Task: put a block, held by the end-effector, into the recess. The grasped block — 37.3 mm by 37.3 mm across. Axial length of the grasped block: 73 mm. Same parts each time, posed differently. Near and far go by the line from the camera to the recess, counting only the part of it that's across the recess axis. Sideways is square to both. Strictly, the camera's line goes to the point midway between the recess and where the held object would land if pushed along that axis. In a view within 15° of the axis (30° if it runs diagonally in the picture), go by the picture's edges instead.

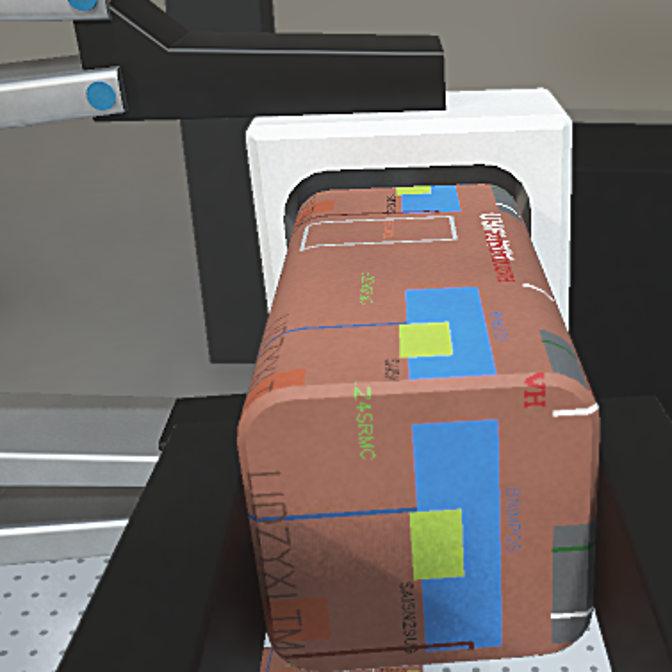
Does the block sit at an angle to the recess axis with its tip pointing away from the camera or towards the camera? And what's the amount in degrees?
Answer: 0 deg
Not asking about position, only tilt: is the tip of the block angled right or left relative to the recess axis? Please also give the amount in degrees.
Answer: 0 deg
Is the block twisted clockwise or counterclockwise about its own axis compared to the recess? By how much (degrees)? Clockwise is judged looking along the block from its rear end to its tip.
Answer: 0 deg
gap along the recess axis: 2.8 mm

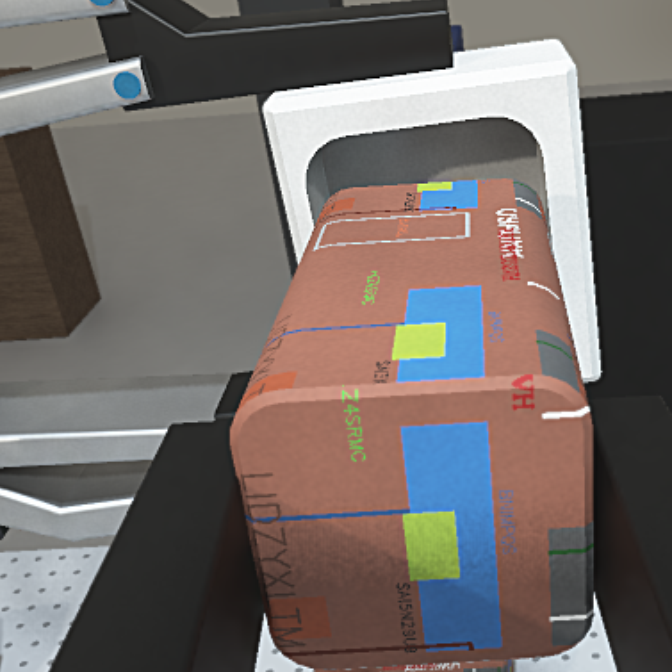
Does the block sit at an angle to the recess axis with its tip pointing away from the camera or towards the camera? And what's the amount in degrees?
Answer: 0 deg
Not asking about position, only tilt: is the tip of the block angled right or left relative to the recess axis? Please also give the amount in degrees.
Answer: 1 deg right
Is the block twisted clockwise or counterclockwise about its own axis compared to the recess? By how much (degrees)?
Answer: 4 deg clockwise
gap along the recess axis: 11.0 mm

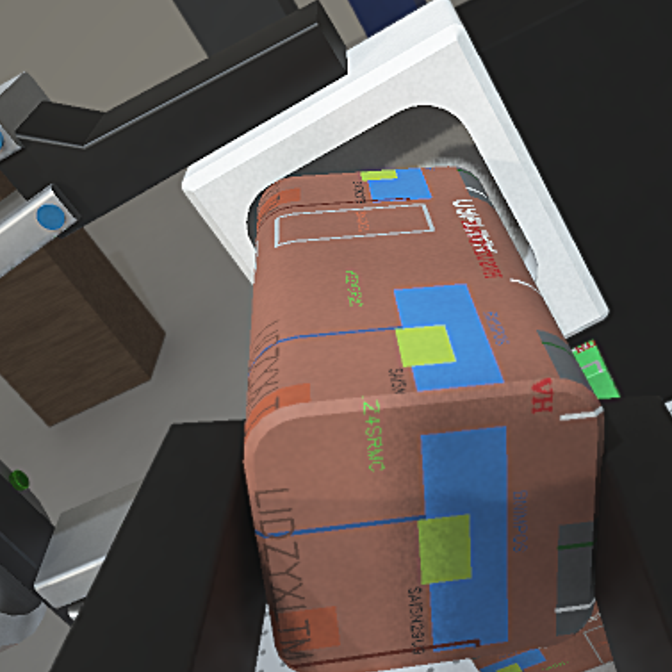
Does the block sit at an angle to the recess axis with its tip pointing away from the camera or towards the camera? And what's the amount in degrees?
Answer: 1 deg away
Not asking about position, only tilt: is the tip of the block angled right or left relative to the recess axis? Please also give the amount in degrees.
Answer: 3 deg left
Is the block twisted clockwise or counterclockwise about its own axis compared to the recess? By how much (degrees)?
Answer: 27 deg clockwise
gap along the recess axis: 6.9 mm

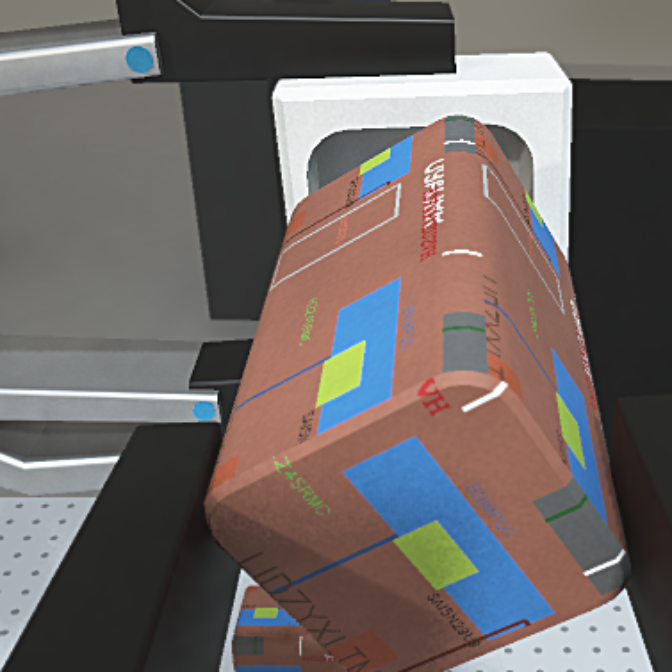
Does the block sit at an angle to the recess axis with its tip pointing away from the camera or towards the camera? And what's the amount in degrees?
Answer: 5 deg towards
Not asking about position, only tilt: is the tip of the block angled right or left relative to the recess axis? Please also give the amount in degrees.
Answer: 4 deg right
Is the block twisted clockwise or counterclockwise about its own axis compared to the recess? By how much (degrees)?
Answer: 29 deg counterclockwise
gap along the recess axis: 22.1 mm

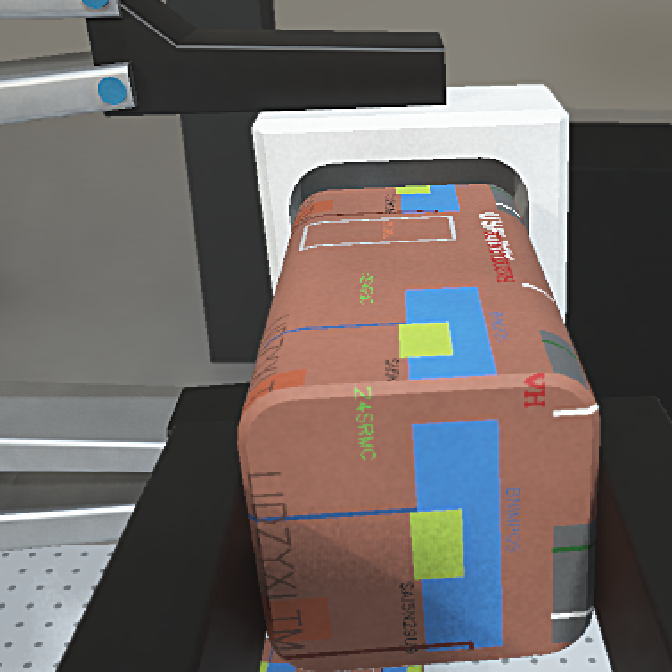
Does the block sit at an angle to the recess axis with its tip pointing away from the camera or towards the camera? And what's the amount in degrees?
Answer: 0 deg
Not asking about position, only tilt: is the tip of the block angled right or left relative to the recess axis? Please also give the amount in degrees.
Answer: 0 deg
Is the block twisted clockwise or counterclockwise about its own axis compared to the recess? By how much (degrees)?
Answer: 0 deg
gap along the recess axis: 8.4 mm

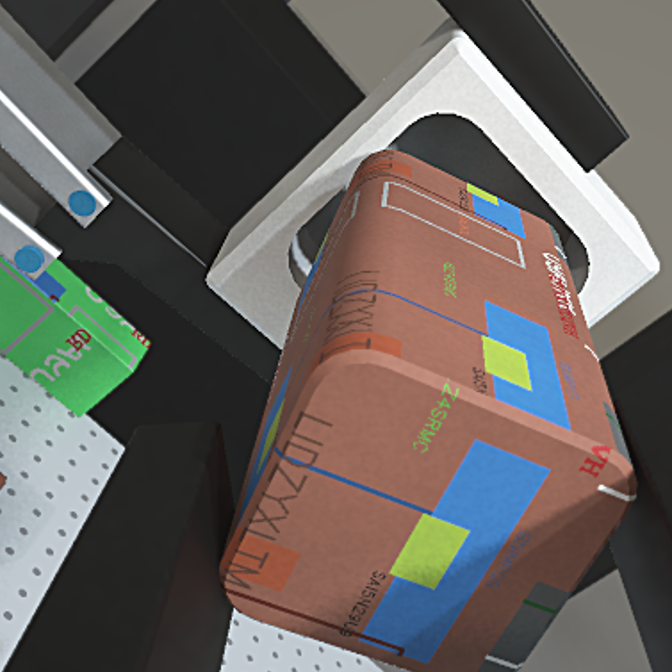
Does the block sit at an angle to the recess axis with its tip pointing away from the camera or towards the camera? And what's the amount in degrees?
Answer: 0 deg
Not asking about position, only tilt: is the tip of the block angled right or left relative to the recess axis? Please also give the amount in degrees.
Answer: 0 deg
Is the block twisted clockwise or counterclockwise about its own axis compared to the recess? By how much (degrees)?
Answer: 21 deg counterclockwise
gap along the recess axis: 2.5 mm

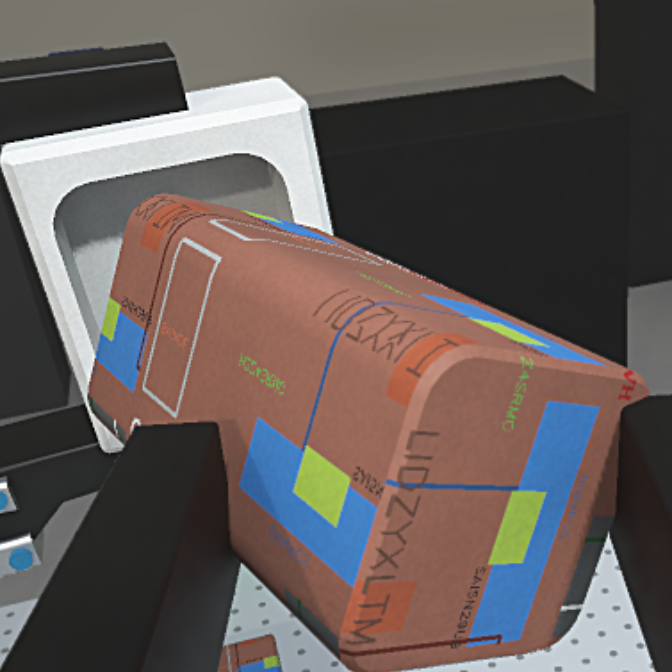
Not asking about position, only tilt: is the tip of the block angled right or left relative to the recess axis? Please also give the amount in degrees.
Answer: 18 deg left
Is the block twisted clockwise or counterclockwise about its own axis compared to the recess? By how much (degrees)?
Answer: 30 deg clockwise
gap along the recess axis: 31.9 mm

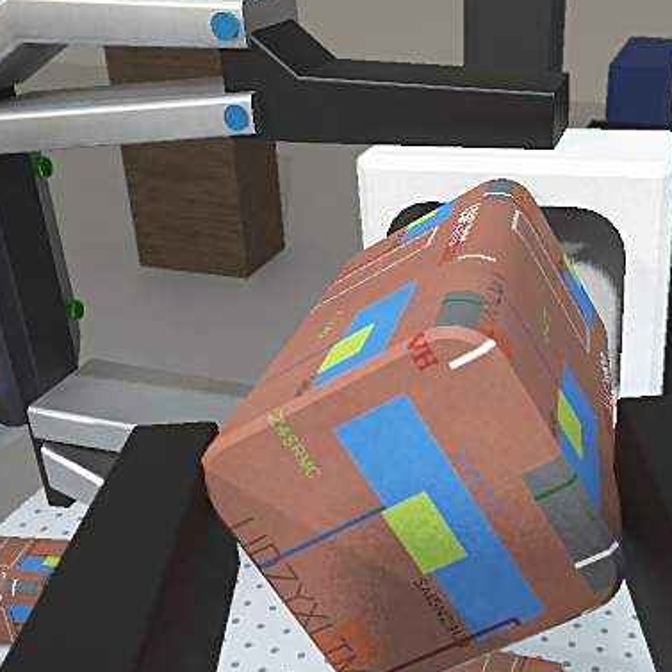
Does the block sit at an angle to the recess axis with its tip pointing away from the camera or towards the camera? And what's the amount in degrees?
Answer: 6 deg away
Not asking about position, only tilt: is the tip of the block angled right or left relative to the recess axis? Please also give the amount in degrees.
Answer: 5 deg left
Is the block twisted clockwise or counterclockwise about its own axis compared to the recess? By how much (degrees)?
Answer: 29 deg counterclockwise
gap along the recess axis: 2.5 mm
